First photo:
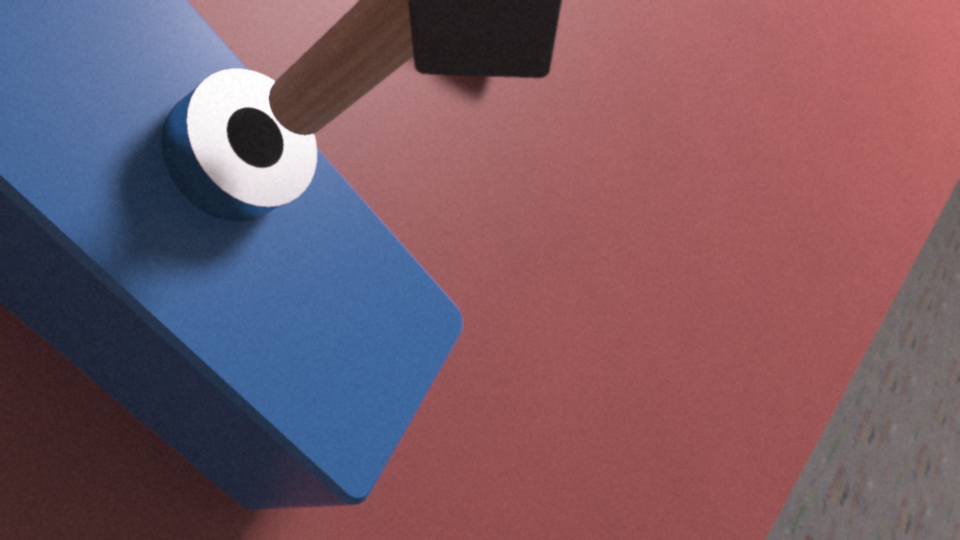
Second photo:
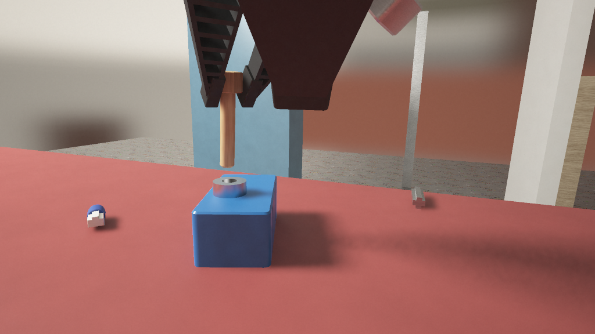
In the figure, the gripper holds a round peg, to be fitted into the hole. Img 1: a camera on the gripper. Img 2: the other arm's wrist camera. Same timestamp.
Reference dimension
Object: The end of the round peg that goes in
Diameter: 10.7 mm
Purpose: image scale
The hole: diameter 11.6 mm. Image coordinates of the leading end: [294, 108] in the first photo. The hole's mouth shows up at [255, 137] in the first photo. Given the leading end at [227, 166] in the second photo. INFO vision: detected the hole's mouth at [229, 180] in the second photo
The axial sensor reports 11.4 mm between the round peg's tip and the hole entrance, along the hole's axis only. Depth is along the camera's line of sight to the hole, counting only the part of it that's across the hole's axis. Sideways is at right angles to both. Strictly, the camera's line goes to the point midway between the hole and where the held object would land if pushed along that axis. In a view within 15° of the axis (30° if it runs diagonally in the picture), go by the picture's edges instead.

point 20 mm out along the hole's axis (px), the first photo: [319, 96]
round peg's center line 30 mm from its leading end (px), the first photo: [389, 25]
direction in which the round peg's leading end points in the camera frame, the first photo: [-0.62, 0.25, 0.75]
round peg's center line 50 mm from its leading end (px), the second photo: [227, 100]
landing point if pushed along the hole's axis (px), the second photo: [227, 180]
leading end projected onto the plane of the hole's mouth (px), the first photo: [259, 131]

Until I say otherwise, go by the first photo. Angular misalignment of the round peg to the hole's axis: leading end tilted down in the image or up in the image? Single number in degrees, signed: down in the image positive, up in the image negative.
+4

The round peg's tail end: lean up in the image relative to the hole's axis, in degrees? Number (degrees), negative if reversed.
+4

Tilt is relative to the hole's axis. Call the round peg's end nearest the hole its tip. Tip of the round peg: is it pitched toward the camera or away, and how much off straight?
Away, 4°

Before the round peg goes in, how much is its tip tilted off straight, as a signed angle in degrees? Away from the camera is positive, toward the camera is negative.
+4°

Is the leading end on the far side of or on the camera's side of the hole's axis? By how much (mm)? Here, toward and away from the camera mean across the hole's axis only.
far side, 1 mm

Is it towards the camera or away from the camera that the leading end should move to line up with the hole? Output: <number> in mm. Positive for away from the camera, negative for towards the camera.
-1
